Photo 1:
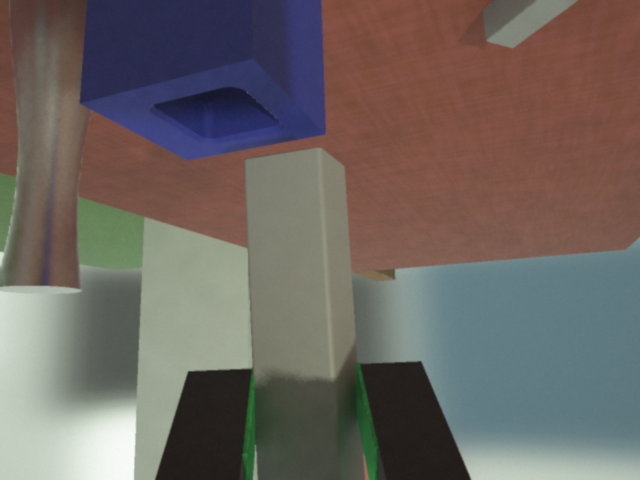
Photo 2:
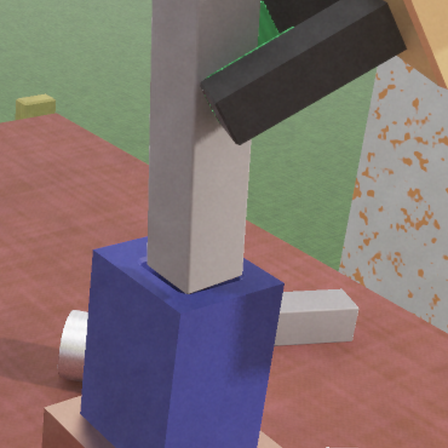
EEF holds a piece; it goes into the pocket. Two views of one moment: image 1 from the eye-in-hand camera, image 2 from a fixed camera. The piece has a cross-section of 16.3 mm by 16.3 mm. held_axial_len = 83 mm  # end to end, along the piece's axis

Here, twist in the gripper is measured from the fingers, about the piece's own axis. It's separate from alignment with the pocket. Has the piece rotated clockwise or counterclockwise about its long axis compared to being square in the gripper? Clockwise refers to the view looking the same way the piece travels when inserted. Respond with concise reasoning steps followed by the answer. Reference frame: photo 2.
Across its tip, its midline runs from (165, 279) to (221, 260)
Square in the fingers, that would run from (159, 273) to (228, 266)
So it's rolled about 22° counterclockwise
=> Counterclockwise

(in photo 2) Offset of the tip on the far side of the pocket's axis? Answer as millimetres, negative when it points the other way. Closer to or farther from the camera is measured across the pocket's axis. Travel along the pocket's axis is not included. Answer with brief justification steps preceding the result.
Photo 2: tip at (194, 269), pocket at (190, 268)
Photo 1: tip at (296, 162), pocket at (219, 119)
Let g be the gap along the axis, d the offset away from photo 2's camera, and s the offset to the right in photo 2
s ≈ 0.9 mm
In photo 2 it looks -0.2 mm out along the axis: 0.89 g + 0.46 d = -0.2
In photo 1 it looks 15.6 mm across the axis (right is positive): -0.99 d + 0.16 s = 15.6
Solving: g = 7.8 mm, d = -15.6 mm
=> -15.6

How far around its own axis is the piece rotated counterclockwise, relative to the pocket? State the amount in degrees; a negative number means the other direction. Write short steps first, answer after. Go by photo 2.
Across its tip, its midline runs from (165, 279) to (221, 260)
Matched to the pocket, that would run from (166, 280) to (221, 259)
So it's rolled about 2° clockwise
=> -2

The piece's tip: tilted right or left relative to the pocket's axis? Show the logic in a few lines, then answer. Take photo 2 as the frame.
Tip at (194, 269)
50 mm back along its center line: (202, 67)
If it were straight, that would be at (219, 63)
The difference has a component of 16.4 px left
At about 4.73 px/mm, that's 16.4 / 4.73 = 3.5 mm
Its tail end leans asin(3.5 / 50) = 4° that way, so its tip points right
=> Right

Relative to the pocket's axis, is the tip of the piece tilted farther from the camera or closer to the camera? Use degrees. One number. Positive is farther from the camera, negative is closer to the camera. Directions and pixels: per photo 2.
3
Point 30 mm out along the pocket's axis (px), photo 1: (217, 267)
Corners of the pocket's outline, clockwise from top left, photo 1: (148, 108), (236, 87), (283, 128), (206, 143)
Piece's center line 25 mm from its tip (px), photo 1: (302, 283)
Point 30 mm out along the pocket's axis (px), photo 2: (204, 157)
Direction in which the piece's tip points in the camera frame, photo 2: [0.03, 0.88, 0.47]
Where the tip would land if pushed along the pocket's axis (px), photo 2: (190, 299)
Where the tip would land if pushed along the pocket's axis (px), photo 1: (295, 126)
